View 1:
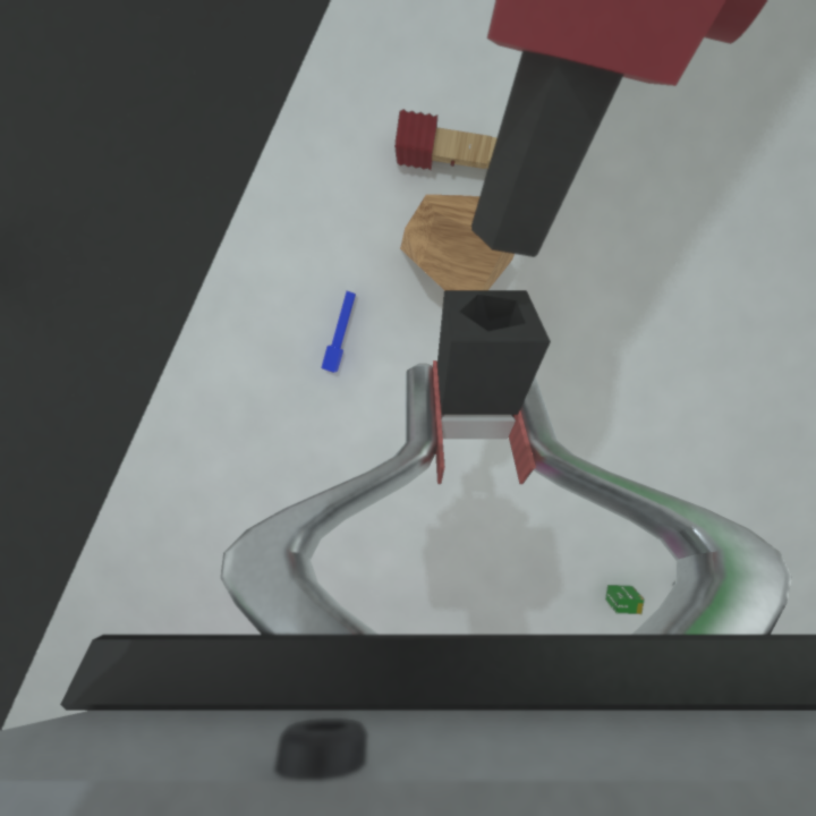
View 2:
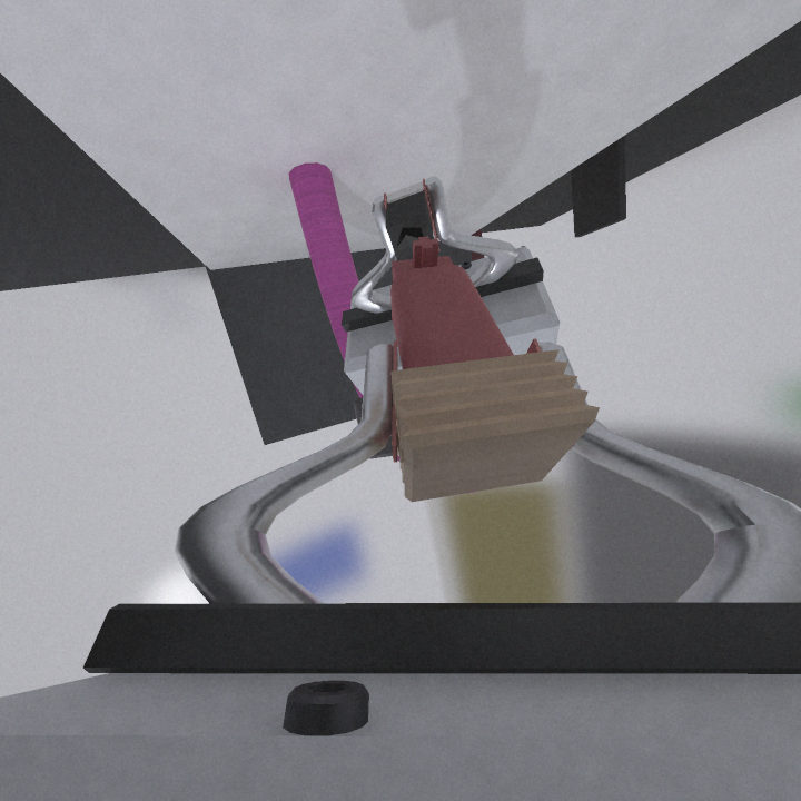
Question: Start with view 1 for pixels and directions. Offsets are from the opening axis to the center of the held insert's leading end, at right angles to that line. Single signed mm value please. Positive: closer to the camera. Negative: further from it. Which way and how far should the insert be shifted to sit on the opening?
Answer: 2
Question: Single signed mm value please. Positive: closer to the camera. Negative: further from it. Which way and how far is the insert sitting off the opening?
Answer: -2
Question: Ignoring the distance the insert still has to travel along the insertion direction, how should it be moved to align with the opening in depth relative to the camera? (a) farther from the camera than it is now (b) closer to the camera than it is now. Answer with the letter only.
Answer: b
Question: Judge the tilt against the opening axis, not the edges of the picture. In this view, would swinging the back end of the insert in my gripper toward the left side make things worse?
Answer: No
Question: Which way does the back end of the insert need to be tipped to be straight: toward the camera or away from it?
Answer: The back end needs to be tipped toward the camera.
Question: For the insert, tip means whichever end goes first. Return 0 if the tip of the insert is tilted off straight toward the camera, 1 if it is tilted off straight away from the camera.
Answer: 0
